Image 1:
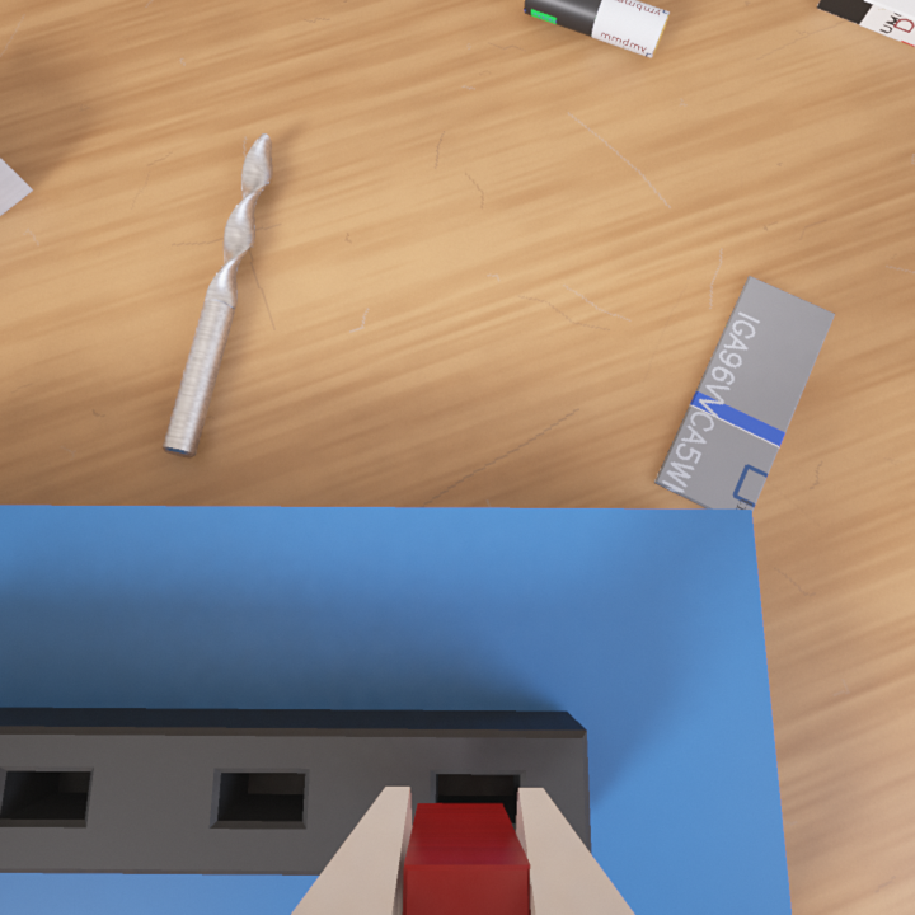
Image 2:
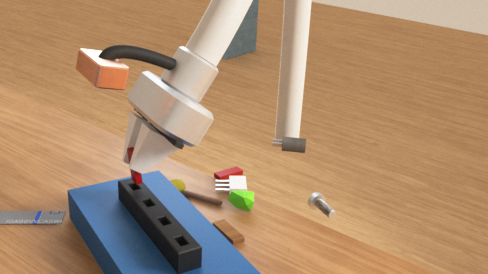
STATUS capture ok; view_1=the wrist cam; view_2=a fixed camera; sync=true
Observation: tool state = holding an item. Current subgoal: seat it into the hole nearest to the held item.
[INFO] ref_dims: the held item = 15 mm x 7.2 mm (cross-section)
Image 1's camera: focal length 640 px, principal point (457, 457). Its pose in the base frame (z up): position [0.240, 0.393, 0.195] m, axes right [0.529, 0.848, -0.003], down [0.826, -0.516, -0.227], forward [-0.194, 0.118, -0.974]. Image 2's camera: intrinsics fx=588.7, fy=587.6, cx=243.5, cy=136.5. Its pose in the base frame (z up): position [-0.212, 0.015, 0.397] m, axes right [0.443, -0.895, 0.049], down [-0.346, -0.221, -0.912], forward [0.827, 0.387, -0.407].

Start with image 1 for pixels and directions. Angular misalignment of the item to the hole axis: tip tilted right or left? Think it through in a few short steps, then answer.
Tip at (459, 826)
30 mm back along its center line: (464, 874)
If it were straight, that would be at (459, 902)
The difference has a component of 6.1 px right
At about 7.63 px/mm, that's 6.1 / 7.63 = 0.8 mm
Its back end leans asin(0.8 / 30) = 2° that way, so its tip points left
Answer: Left
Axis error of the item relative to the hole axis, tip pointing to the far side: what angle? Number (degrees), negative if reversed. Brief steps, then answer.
Tip at (459, 826)
30 mm back along its center line: (464, 874)
If it were straight, that would be at (459, 902)
The difference has a component of 27.3 px to the near side
At about 8.59 px/mm, that's 27.3 / 8.59 = 3.2 mm
Its back end leans asin(3.2 / 30) = 6° that way, so its tip points to the far side
Answer: 6
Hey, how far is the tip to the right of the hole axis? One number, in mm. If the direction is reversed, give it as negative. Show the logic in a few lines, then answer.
Tip at (459, 826), hole at (478, 800)
Gap along the axis ≈ 7.2 mm
Pushed straight in, it lands at (459, 813)
Its miss has a component of 19.3 px left
Scale that way ≈ 5.33 px/mm
Offset = 19.3 / 5.33 = 3.6 mm
Answer: -3.6
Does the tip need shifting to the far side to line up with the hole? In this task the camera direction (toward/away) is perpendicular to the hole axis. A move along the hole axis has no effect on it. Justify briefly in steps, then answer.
Image 1: tip at (459, 826), hole at (478, 800)
Image 2: tip at (137, 181), hole at (134, 186)
Let g be the gap along the axis, d the offset away from image 1's camera, and s the offset to the right in image 1
s ≈ -3.6 mm
In image 1 it looks 3.7 mm out along the axis: 0.26 g + 0.96 d + 0.05 s = 3.7
In image 2 it looks 5.1 mm out along the axis: 0.88 g + 0.2 d + 0.44 s = 5.1
Solving: g = 7.1 mm, d = 2.1 mm
Answer: No
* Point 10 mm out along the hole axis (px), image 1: (480, 817)
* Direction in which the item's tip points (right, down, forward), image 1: [-0.02, 0.33, 0.94]
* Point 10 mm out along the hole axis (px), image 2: (134, 178)
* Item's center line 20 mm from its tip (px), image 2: (134, 166)
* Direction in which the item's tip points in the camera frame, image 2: [0.05, 0.90, 0.44]
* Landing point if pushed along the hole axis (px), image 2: (137, 187)
